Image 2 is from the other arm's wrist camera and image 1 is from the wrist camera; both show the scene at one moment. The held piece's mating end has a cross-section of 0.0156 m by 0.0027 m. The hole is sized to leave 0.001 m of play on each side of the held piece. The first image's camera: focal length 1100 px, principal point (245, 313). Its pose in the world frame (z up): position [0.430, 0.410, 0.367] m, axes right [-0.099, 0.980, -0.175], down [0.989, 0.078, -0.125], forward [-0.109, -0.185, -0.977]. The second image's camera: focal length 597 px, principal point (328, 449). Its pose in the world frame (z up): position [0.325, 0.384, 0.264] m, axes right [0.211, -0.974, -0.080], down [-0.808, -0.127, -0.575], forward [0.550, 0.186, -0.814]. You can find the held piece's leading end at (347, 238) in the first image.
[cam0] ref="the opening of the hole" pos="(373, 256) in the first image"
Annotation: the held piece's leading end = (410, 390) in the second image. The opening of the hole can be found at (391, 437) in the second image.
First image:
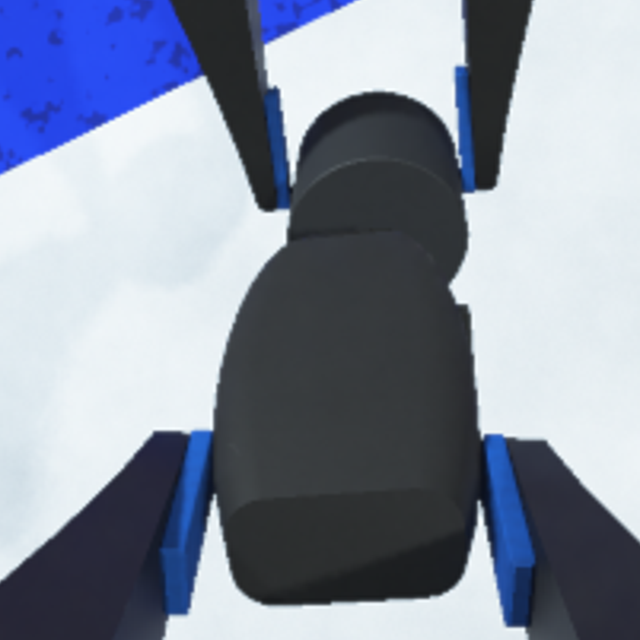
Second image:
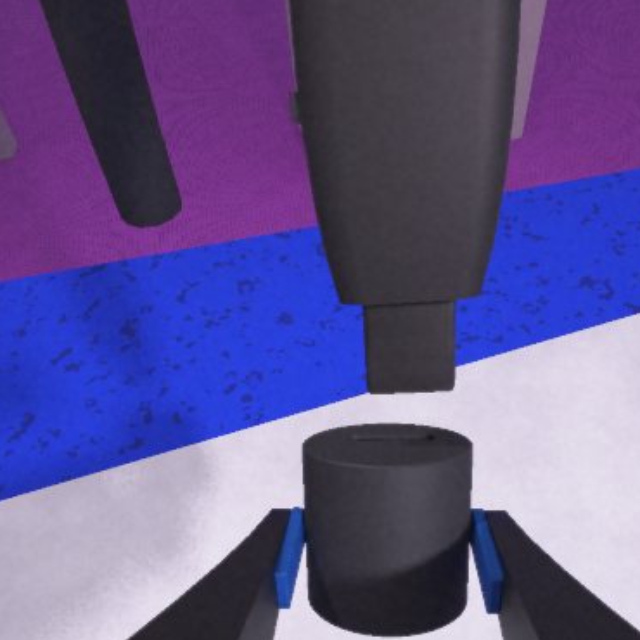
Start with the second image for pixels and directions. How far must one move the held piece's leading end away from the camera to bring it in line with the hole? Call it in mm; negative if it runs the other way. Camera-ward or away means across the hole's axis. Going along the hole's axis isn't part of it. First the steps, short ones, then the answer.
The second image: tip at (410, 390), hole at (391, 437)
The first image: tip at (347, 238), hole at (373, 256)
Let g be the gap along the axis, d the offset away from the second image's camera, and s the offset to the right in the second image
s ≈ 3.6 mm
In the second image it looks 8.3 mm out along the axis: 0.97 g + 0.25 d = 8.3
In the first image it looks -3.1 mm out along the axis: 0.49 g + 0.87 d + 0.06 s = -3.1
Solving: g = 11.2 mm, d = -10.1 mm
So: +10.1
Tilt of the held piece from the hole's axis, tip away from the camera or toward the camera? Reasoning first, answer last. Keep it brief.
If it were straight, the held piece would be seen about 80° from end-on
It's seen about 71° from end-on
Its back end leans 80 - 71 = 9° toward the camera, so its tip points away from the camera
So: Away
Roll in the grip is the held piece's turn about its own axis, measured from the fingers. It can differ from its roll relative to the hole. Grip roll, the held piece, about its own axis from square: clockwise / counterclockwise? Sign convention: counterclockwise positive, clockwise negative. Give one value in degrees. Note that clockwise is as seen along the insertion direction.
+6
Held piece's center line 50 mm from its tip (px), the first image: (346, 365)
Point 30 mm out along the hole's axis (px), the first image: (373, 347)
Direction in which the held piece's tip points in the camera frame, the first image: [0.09, -0.39, 0.92]
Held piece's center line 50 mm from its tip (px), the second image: (403, 59)
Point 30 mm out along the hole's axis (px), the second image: (390, 281)
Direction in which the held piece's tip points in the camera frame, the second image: [0.08, 0.91, 0.41]
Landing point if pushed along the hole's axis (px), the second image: (410, 451)
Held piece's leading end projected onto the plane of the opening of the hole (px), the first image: (349, 209)
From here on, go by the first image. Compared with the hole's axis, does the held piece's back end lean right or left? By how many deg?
Right, 1 deg
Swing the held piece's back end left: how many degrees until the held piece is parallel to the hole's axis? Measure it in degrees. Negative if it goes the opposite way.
+1
